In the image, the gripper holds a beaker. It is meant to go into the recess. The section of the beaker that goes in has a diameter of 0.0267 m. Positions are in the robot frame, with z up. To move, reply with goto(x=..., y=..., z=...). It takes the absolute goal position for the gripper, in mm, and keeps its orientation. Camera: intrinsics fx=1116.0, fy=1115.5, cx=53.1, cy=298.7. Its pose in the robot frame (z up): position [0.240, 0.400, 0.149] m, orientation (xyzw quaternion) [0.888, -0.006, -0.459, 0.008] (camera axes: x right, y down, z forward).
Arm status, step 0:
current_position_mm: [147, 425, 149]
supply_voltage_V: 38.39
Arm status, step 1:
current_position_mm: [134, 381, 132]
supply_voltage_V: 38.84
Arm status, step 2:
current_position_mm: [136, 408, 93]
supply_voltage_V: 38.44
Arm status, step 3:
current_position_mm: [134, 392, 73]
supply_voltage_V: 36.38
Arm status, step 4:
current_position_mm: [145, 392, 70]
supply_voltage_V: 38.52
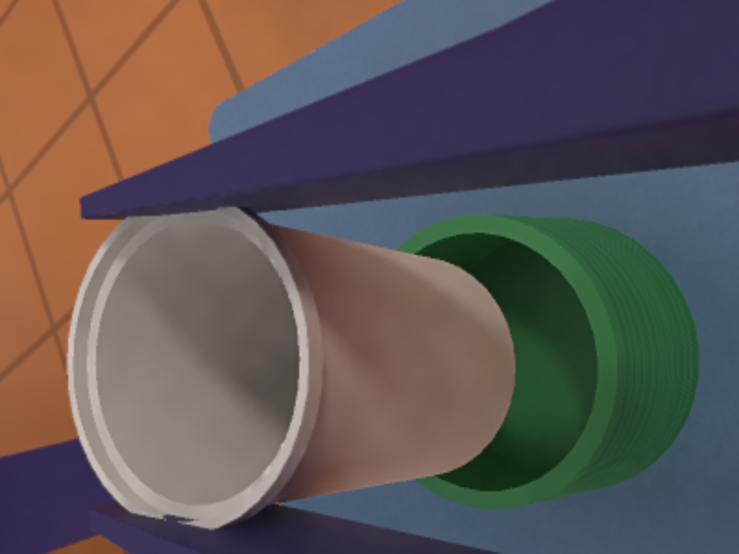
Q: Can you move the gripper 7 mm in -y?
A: goto(x=145, y=385, z=70)
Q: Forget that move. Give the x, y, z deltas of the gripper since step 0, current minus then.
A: [-2, -33, -79]
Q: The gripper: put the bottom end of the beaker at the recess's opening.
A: goto(x=150, y=392, z=65)
